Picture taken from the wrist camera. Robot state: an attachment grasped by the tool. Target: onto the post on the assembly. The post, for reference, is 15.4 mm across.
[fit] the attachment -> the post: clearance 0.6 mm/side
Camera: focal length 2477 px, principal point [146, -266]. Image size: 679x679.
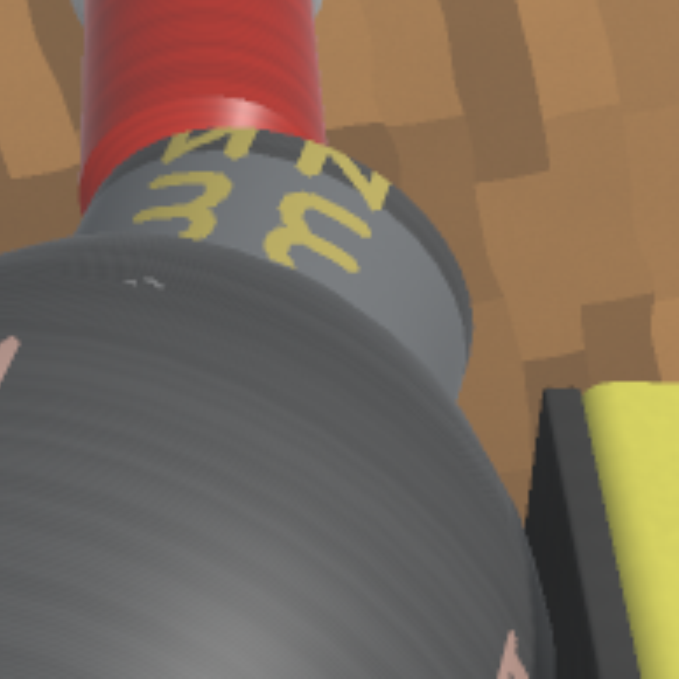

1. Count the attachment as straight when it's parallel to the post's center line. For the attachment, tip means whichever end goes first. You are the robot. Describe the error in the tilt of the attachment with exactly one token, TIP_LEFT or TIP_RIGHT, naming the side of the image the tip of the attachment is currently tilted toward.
TIP_RIGHT
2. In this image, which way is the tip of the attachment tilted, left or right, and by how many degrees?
Right, 18 degrees
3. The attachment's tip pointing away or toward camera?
away
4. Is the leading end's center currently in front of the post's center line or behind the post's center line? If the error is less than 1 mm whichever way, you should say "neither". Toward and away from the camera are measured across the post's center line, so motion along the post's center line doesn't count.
In front
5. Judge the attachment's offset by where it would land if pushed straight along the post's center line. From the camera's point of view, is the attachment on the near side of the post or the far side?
The near side.
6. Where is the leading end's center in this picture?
[273, 290]
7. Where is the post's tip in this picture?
[205, 217]
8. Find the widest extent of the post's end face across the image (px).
188 px
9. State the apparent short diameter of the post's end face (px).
143 px
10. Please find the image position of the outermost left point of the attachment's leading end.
[82, 258]
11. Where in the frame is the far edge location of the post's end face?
[210, 288]
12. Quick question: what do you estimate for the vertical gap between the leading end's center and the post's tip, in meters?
0.0096 m
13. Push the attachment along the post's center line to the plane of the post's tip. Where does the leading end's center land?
[265, 177]
